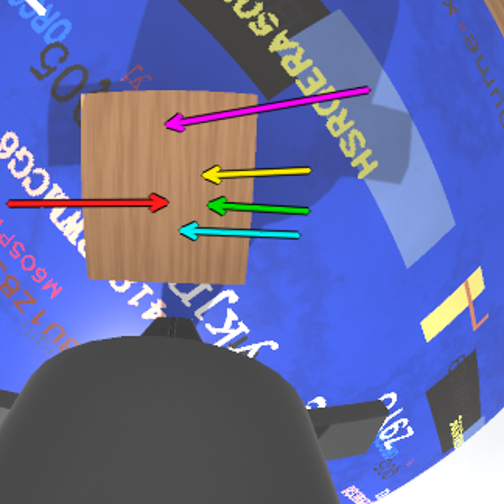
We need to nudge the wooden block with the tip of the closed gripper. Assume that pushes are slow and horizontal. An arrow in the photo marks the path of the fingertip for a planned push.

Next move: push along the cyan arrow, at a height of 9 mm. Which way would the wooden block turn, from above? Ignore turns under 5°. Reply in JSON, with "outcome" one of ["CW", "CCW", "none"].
{"outcome": "CW"}

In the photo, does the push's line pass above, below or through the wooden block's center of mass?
Below it

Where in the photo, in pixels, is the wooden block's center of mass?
(170, 181)

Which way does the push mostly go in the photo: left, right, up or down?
left

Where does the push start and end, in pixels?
From (297, 235) to (182, 230)
